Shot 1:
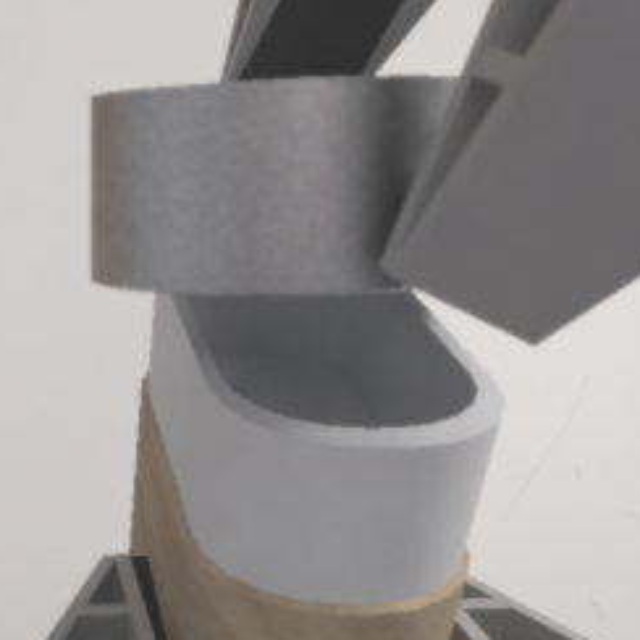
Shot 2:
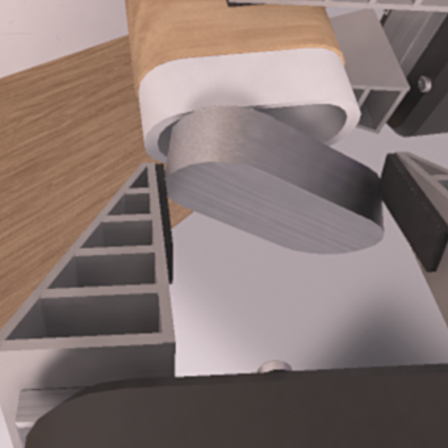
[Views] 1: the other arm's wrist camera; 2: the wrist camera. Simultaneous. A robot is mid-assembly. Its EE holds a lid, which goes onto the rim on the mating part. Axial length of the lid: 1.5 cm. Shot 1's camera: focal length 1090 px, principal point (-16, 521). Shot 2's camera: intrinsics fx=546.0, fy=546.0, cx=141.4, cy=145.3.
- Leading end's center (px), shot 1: (314, 260)
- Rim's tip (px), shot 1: (306, 315)
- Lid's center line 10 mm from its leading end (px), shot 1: (321, 154)
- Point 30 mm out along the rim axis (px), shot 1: (355, 9)
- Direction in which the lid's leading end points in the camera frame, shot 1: [0.03, 0.95, 0.31]
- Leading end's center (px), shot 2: (277, 161)
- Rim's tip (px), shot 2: (251, 134)
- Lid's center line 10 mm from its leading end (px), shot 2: (275, 195)
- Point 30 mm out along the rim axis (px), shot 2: (276, 238)
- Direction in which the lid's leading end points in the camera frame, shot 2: [0.16, -0.86, 0.49]
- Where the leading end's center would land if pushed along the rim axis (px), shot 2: (270, 135)
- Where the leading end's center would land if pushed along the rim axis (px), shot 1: (302, 336)
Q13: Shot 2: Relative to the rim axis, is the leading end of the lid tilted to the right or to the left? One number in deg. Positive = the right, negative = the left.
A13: +15
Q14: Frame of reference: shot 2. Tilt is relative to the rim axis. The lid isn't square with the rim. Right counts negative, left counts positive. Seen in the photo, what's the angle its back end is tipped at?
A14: 15°
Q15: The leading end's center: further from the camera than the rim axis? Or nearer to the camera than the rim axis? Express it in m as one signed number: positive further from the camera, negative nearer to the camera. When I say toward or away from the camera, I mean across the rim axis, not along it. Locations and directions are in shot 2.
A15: +0.0034
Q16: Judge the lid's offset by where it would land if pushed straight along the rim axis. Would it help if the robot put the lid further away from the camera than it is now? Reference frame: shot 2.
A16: No
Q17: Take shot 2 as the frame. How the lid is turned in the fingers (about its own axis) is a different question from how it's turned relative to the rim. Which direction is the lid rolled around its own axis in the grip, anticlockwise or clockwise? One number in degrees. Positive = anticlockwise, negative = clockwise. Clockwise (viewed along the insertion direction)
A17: -31
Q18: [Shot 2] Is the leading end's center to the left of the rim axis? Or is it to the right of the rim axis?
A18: Right
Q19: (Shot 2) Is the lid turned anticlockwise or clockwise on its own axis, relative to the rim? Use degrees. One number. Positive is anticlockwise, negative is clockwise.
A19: -31
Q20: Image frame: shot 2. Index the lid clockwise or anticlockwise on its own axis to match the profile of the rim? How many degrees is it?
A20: 31 degrees anticlockwise
